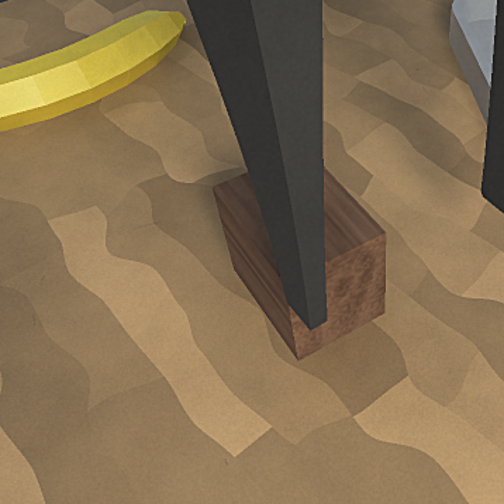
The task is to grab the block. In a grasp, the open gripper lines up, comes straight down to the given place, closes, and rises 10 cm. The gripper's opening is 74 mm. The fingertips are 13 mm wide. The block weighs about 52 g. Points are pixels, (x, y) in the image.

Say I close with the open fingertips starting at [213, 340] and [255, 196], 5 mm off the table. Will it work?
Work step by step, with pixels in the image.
Way in: clear.
The fingers overlap it by 39 mm from their tips.
They meet a corner or a slope.
That's too steep for friction to hold.
Answer: No
